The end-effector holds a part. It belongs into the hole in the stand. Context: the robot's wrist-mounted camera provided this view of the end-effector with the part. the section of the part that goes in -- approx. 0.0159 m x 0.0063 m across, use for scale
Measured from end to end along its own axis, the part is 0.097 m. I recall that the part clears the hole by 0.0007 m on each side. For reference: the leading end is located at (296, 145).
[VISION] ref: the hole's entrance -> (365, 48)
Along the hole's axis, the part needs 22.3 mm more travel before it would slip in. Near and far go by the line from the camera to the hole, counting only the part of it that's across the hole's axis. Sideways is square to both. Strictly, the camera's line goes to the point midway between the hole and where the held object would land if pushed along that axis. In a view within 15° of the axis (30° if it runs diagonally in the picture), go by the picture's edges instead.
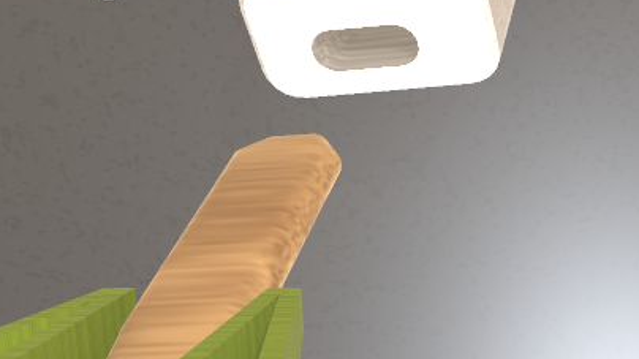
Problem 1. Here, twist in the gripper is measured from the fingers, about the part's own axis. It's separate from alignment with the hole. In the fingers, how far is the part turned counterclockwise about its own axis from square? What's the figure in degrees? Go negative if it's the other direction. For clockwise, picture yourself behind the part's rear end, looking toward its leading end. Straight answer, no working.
7.4
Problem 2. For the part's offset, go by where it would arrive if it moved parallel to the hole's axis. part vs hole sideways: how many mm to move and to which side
2.6 mm, right
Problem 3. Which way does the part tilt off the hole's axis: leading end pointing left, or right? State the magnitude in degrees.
1.9° right
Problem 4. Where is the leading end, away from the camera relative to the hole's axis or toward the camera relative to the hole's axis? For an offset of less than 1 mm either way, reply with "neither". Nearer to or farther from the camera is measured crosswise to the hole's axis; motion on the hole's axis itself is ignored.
away
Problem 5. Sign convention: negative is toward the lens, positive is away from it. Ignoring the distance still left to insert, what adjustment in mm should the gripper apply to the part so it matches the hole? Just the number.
-5.0
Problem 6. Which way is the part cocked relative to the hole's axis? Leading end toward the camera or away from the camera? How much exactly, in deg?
3.4° toward
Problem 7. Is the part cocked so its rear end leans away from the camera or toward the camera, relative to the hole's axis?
away
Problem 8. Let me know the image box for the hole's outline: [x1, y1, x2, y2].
[311, 25, 418, 70]
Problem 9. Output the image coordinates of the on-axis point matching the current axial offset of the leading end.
(326, 128)
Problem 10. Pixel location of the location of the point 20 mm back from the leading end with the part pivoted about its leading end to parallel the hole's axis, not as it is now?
(249, 238)
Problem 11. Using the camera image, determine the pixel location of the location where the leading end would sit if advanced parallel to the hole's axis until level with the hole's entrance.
(338, 64)
